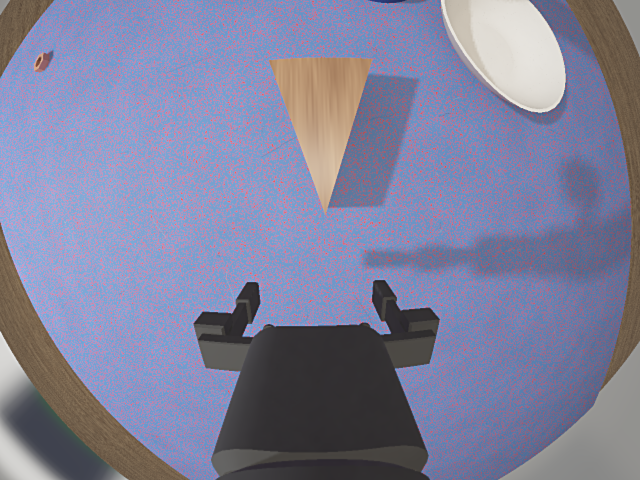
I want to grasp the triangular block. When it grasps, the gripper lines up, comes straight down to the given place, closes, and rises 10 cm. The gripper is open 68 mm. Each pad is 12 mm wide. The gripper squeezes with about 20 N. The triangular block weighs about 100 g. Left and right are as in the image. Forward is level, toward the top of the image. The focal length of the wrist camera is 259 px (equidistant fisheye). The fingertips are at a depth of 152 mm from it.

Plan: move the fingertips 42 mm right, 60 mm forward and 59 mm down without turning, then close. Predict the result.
A finger hits the triangular block on the way in.

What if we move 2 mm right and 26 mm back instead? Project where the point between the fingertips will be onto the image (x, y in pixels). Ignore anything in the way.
(319, 329)

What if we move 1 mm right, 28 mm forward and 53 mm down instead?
(317, 229)

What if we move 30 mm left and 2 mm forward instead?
(265, 289)

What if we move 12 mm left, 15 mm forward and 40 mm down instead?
(298, 250)

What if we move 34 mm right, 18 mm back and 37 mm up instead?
(383, 352)

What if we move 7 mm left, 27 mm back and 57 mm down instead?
(307, 294)

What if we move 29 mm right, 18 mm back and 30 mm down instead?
(356, 297)
